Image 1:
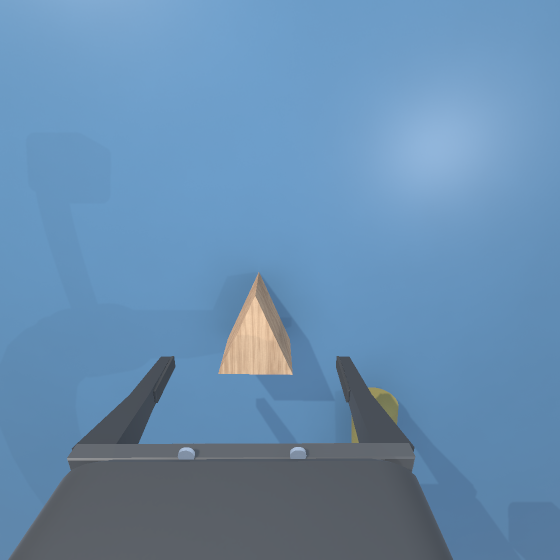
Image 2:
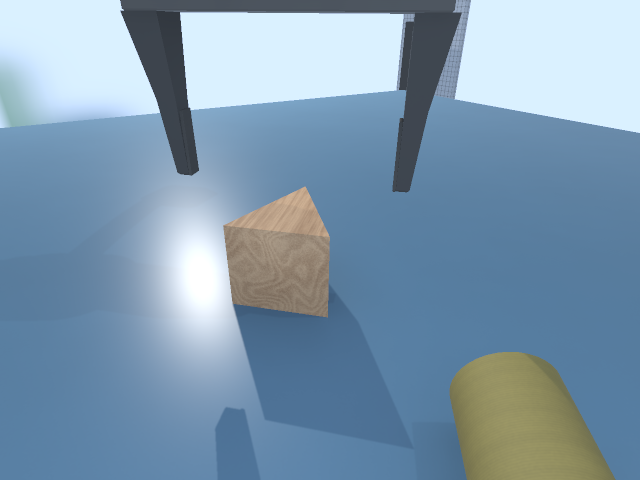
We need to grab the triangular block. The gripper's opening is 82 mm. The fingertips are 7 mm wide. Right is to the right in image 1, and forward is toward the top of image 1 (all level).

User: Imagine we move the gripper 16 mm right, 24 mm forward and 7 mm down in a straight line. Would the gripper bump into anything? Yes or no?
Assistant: No
